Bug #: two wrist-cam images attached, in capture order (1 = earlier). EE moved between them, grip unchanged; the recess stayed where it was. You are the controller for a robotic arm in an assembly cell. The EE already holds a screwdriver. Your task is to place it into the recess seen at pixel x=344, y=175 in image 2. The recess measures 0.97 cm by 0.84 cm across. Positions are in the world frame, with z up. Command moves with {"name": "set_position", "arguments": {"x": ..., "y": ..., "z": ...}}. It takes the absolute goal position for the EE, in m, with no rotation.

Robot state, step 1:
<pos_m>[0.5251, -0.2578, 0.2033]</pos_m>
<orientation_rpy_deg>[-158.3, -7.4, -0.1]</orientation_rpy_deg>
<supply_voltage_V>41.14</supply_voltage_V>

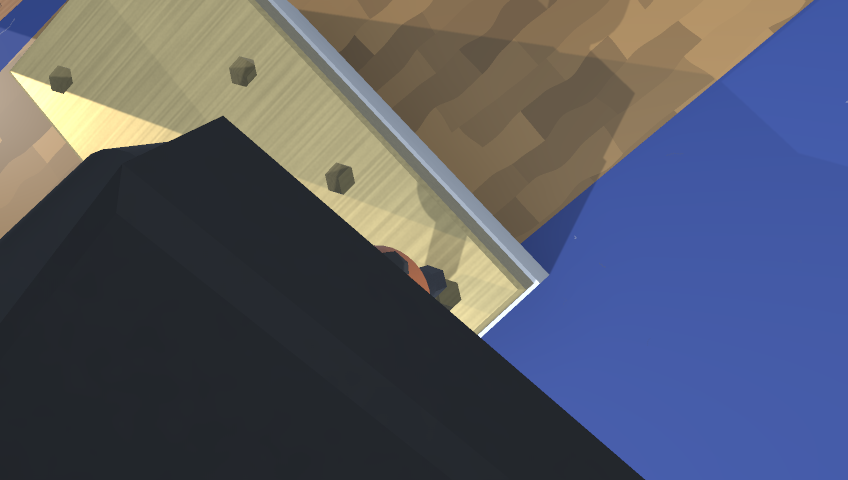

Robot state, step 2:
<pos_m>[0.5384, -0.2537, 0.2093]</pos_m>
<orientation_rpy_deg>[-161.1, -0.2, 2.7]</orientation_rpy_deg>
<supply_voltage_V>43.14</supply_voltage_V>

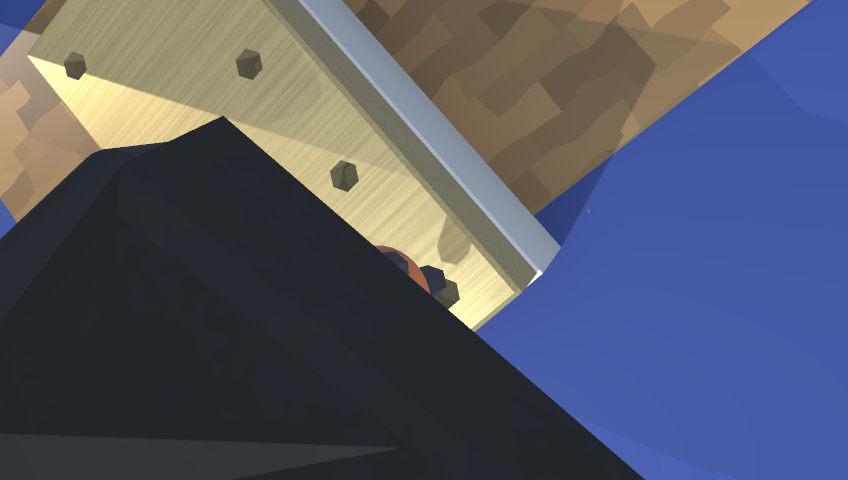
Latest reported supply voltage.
43.14 V
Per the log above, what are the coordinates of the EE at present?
[0.5384, -0.2537, 0.2093]
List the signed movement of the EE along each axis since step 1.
[0.0133, 0.0041, 0.0060]
